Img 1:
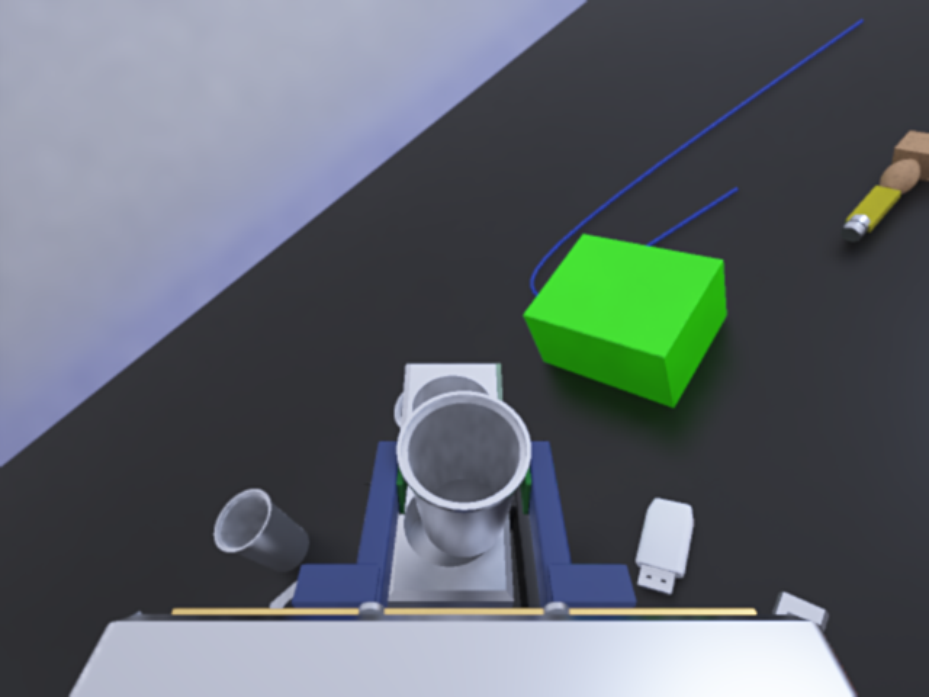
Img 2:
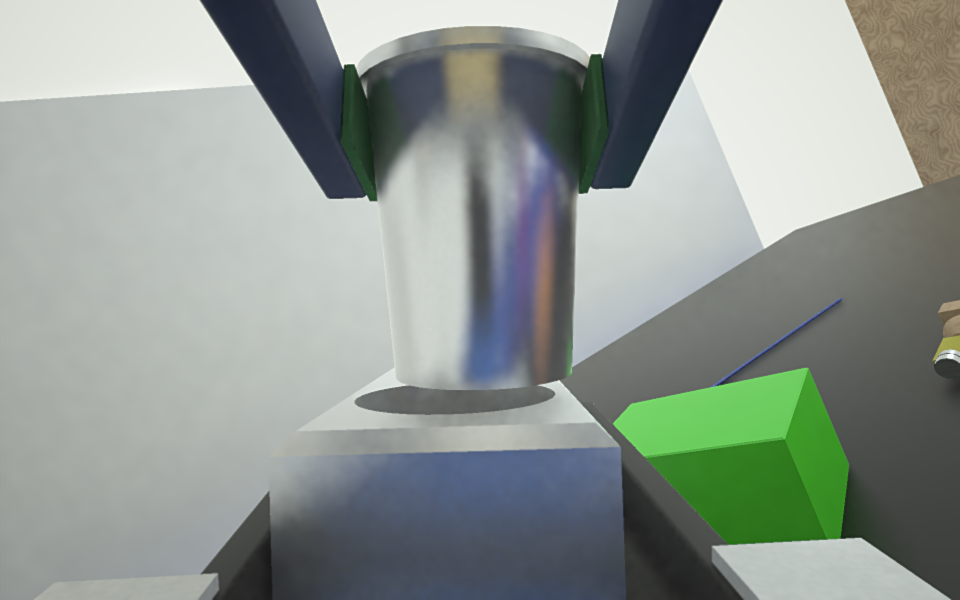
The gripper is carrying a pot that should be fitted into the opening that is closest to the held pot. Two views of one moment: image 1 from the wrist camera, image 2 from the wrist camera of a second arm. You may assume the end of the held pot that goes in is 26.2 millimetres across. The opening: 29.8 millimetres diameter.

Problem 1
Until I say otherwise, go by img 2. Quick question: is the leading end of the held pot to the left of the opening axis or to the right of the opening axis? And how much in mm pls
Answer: Right, 4.3 mm
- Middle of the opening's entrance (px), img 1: (450, 520)
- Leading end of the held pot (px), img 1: (463, 515)
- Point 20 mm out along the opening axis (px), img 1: (449, 490)
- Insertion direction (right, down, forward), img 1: [0.00, 0.67, 0.74]
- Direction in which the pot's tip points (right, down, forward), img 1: [0.00, 0.64, 0.77]
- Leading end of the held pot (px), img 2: (483, 372)
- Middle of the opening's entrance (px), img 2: (455, 394)
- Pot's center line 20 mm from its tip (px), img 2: (479, 239)
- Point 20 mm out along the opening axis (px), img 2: (451, 262)
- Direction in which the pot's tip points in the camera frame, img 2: [0.03, 1.00, 0.03]
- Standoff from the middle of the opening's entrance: 3.2 mm
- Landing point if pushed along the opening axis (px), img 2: (484, 393)
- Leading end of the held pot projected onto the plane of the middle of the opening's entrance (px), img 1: (463, 520)
